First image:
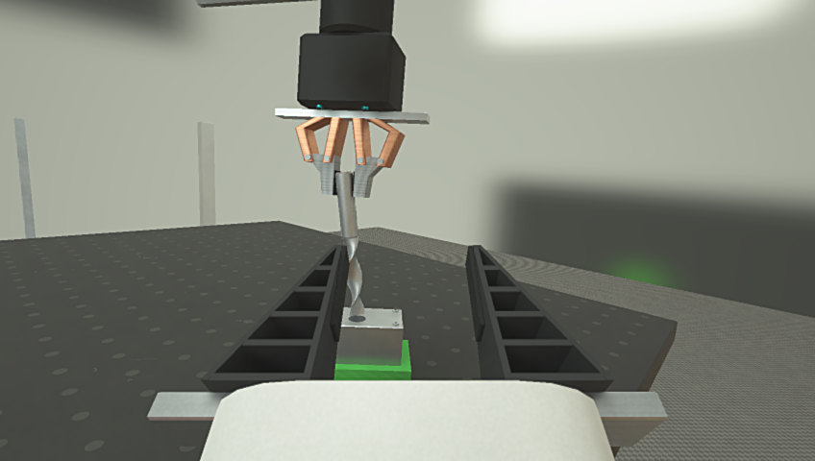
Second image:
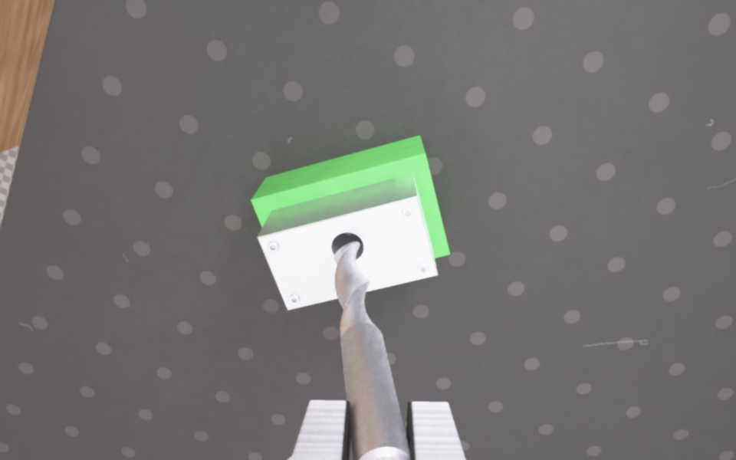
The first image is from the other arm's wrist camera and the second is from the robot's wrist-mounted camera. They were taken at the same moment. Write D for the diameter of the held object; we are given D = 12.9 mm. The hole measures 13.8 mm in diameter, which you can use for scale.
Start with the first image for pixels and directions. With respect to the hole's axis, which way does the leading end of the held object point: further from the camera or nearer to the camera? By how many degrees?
nearer, 2°
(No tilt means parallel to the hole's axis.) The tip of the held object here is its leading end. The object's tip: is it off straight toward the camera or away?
Toward, by 2°.
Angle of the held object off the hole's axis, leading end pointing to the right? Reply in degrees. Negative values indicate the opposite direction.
8
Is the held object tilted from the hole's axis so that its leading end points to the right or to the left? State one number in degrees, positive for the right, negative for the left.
8
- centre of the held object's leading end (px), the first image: (357, 313)
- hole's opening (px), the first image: (357, 318)
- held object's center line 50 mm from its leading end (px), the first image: (351, 251)
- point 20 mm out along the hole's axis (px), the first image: (358, 294)
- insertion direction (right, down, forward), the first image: [-0.06, 0.98, 0.16]
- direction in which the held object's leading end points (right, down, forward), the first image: [0.07, 0.99, 0.14]
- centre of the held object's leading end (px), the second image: (346, 251)
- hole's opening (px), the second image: (347, 247)
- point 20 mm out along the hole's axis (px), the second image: (344, 270)
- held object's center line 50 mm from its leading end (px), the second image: (358, 319)
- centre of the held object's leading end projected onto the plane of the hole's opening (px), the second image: (347, 247)
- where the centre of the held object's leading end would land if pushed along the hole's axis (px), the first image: (357, 318)
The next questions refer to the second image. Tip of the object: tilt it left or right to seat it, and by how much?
Right by 8°
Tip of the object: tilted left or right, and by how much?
Left by 8°
